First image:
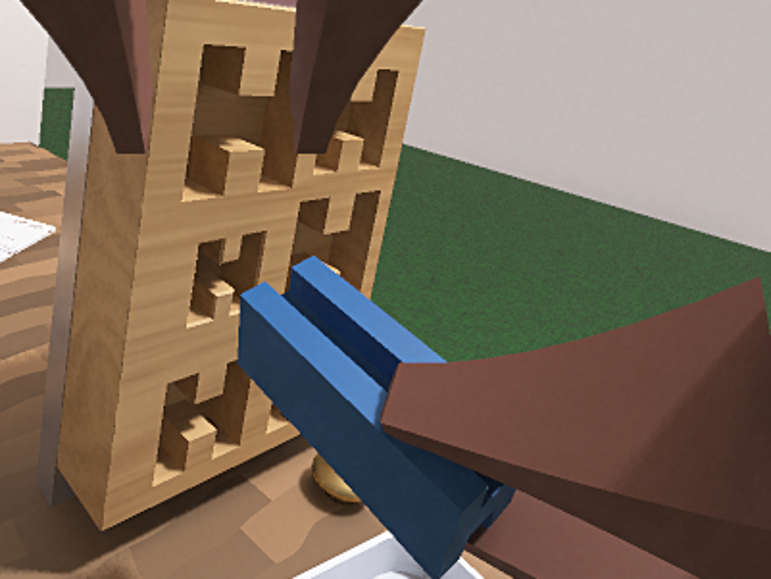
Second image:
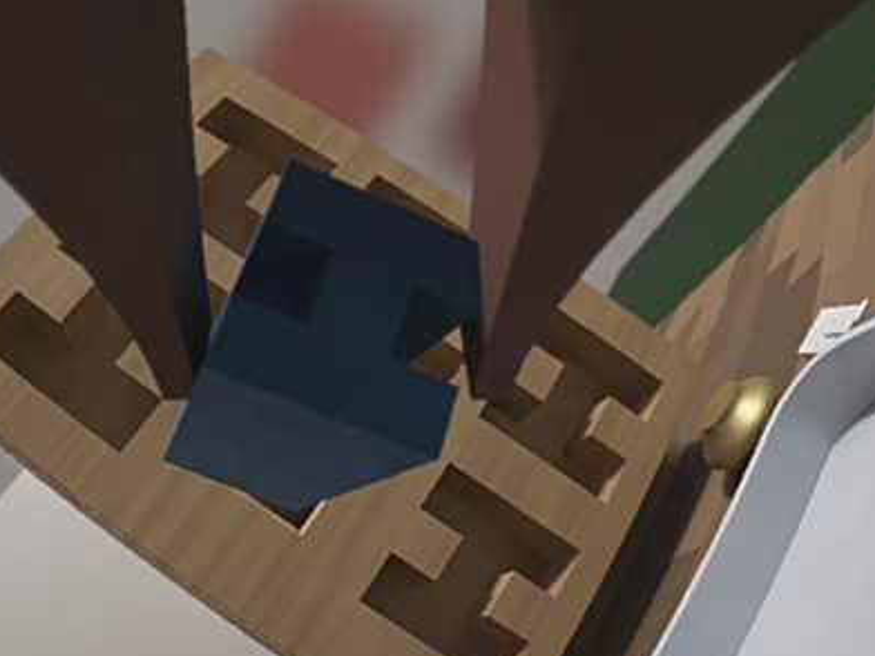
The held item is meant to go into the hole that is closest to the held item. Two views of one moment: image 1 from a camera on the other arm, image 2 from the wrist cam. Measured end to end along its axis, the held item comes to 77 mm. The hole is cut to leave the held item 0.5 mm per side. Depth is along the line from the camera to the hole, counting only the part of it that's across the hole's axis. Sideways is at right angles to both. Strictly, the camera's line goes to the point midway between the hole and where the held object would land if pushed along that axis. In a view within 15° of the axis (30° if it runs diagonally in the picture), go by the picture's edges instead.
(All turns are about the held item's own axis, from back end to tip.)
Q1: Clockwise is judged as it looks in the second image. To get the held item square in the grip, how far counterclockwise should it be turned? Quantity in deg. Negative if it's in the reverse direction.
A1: 18
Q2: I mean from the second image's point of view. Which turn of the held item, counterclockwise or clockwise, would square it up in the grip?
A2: Counterclockwise
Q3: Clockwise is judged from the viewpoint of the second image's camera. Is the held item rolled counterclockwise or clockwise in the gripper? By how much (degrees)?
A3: 18° clockwise
